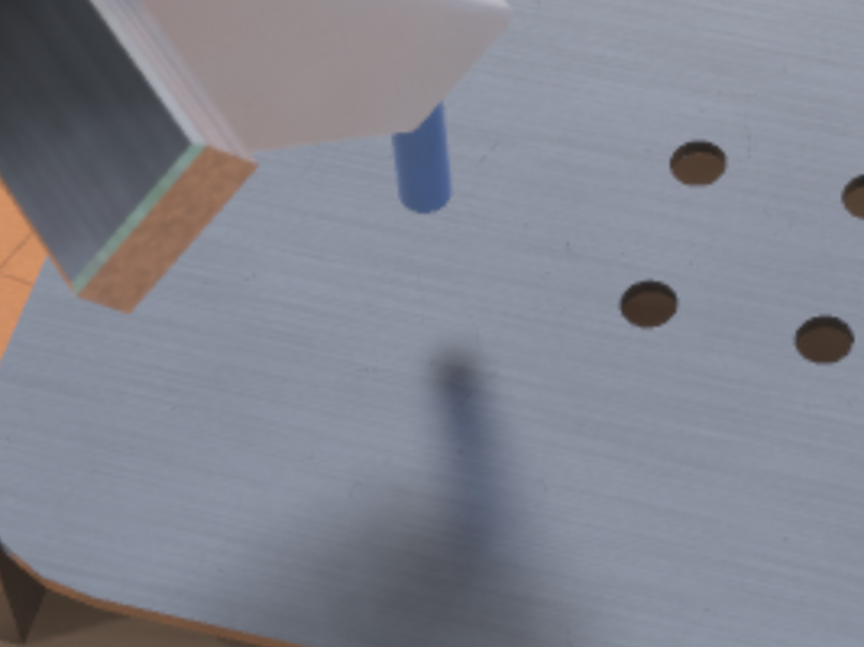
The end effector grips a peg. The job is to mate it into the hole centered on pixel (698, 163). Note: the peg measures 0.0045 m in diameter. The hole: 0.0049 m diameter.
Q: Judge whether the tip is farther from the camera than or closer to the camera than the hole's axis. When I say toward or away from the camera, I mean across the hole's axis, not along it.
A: Closer
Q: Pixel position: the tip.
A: (425, 190)
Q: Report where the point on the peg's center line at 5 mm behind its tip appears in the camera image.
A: (421, 157)
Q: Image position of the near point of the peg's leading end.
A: (427, 213)
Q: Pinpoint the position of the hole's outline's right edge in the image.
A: (726, 159)
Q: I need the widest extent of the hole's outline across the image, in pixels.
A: 57 px
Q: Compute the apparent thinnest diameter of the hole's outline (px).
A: 46 px
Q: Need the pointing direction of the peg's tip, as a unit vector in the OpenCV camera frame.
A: [0.09, 0.50, 0.86]
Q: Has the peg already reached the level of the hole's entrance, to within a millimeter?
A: No
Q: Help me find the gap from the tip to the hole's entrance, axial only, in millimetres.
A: 13 mm
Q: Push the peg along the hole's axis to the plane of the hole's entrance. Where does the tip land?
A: (440, 282)
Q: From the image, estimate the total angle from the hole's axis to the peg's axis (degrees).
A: 4°
